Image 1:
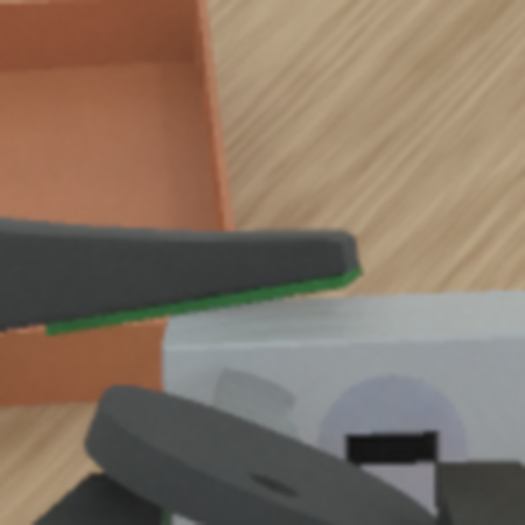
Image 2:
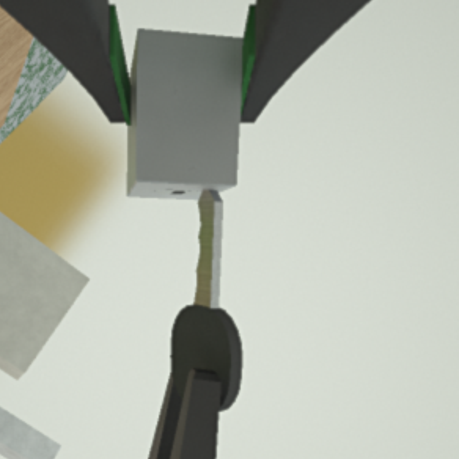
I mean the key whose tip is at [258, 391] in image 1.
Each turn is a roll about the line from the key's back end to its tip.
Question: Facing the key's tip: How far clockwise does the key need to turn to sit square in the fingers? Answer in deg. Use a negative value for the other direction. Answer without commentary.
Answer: 24
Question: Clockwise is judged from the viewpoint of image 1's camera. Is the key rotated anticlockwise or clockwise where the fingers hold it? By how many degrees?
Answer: clockwise, 24°
